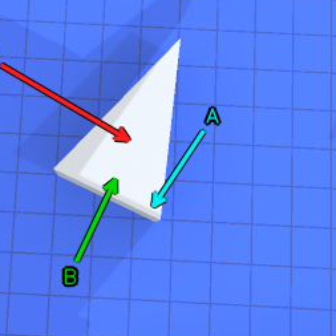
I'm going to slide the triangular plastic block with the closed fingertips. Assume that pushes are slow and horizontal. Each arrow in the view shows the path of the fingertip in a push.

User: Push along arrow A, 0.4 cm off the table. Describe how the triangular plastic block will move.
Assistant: It slides, and turns clockwise by about 15° (seen from above).
